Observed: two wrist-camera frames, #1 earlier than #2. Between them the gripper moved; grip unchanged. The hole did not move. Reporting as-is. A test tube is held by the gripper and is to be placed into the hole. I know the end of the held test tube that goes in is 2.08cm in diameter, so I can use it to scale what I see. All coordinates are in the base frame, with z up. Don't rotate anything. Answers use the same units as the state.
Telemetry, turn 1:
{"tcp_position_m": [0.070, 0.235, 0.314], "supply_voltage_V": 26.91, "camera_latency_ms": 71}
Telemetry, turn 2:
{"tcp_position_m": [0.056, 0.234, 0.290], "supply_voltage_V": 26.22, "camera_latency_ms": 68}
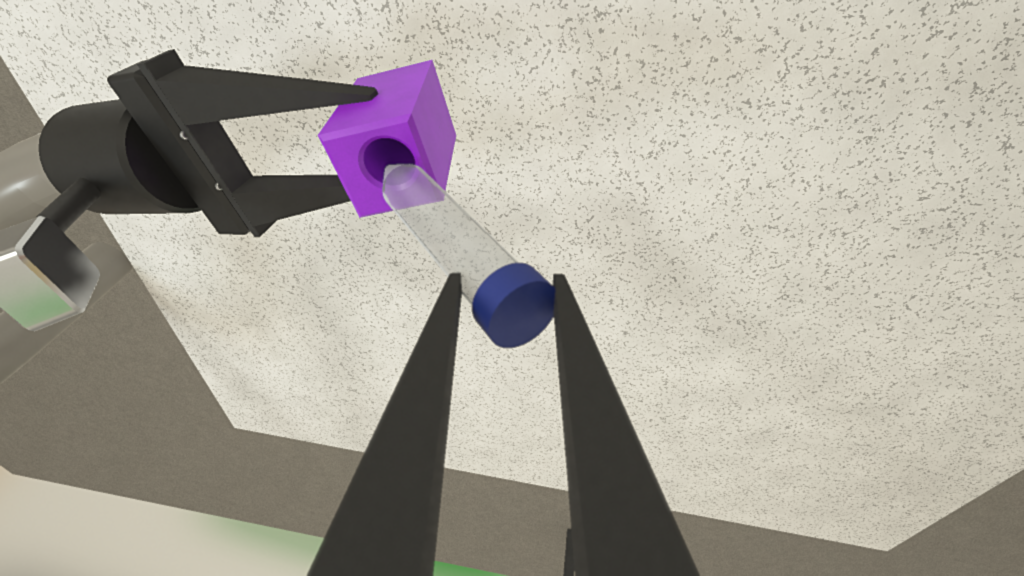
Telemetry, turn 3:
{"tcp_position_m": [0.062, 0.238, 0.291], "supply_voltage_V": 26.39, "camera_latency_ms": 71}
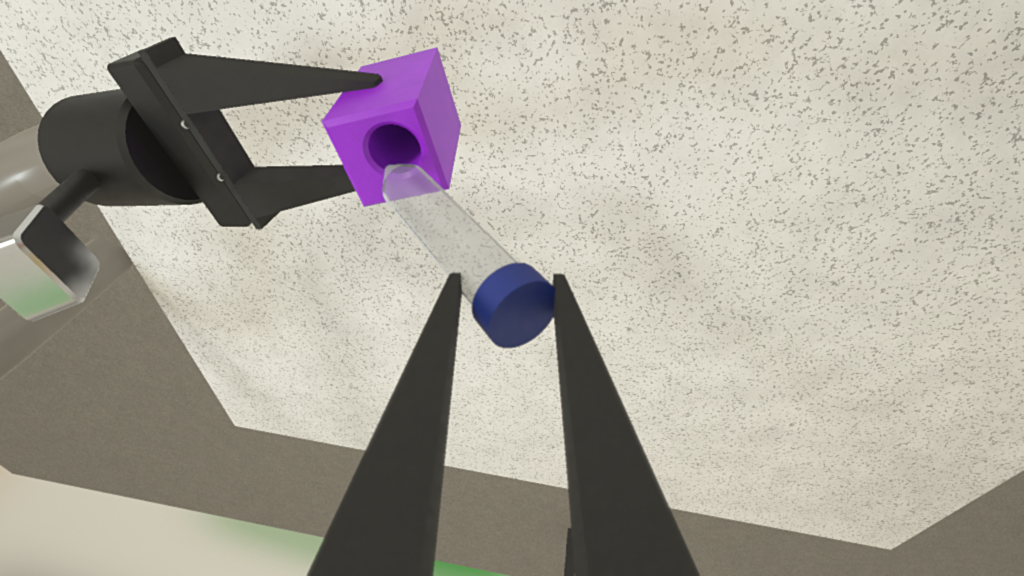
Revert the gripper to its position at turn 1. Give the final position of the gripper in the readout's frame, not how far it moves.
[0.070, 0.235, 0.314]
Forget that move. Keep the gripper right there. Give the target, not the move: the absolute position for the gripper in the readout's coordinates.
[0.062, 0.238, 0.291]
